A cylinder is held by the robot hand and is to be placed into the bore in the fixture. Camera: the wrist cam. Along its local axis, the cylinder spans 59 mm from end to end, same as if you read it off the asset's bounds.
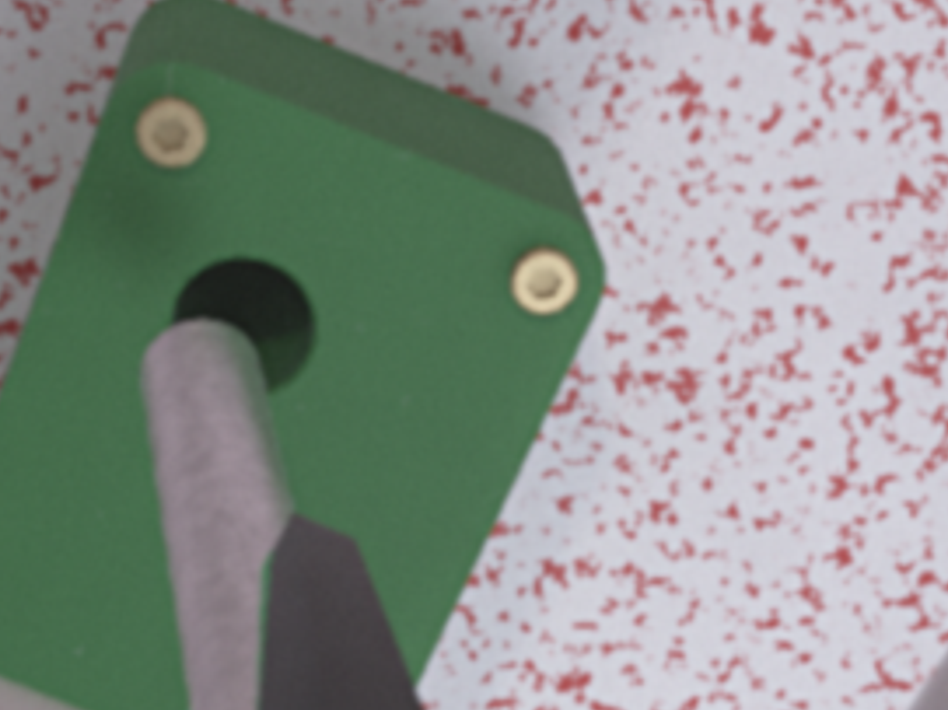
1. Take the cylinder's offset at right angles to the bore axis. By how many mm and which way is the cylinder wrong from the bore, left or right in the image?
3.0 mm left
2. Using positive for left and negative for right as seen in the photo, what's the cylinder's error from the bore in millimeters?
+3.0 mm
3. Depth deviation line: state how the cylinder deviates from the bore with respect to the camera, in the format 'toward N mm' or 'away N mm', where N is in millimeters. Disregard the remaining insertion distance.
toward 1.3 mm
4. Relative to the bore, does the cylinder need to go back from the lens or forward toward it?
Back from the lens, 1.3 mm.
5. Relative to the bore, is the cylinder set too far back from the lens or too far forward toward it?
Too far forward toward the lens, 1.3 mm.
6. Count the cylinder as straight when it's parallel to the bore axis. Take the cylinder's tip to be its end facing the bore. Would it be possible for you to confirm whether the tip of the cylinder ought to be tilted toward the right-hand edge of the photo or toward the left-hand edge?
It ought to be tilted toward the right-hand edge.
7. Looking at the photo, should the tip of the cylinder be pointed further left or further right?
It should be pointed further right.
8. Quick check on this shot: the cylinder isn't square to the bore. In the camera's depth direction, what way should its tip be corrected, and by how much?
Away from the camera, 9°
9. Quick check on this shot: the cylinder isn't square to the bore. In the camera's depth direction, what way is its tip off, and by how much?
Toward the camera, 9°
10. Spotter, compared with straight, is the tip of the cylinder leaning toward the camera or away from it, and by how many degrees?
Toward the camera, 9°
